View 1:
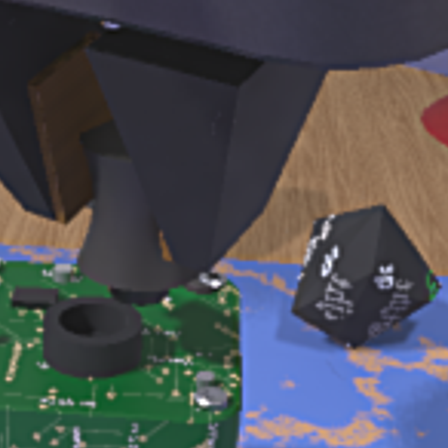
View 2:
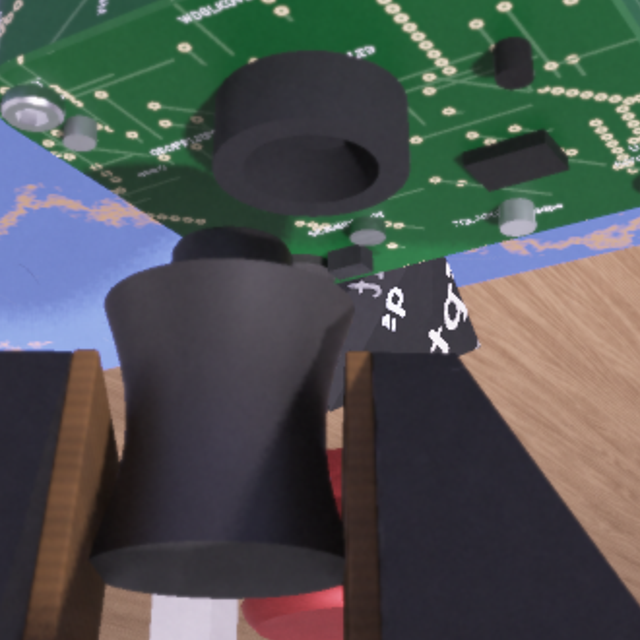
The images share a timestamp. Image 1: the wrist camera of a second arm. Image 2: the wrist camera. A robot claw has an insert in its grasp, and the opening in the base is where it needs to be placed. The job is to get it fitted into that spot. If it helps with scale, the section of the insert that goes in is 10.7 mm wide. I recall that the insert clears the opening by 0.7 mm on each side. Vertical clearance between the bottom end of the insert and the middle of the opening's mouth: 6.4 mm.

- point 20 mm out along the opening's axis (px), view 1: (95, 216)
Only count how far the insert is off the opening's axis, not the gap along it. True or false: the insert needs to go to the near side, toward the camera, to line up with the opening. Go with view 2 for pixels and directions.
True
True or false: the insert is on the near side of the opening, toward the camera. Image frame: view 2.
False
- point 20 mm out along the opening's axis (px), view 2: (309, 382)
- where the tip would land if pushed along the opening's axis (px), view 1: (137, 324)
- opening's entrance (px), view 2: (311, 170)
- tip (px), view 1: (138, 292)
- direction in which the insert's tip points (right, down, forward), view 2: [0.00, -0.89, 0.46]
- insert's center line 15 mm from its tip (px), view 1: (142, 212)
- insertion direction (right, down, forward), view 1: [-0.03, 0.85, 0.53]
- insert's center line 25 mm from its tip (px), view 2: (222, 532)
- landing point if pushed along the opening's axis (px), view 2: (234, 189)
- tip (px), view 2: (232, 251)
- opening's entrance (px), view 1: (92, 319)
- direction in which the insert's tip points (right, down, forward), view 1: [-0.03, 0.85, 0.52]
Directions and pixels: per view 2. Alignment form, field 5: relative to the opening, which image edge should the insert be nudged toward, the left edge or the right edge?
Right edge
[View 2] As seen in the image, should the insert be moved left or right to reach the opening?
Right
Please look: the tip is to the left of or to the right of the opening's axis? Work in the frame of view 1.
right
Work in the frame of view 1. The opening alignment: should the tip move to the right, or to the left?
left
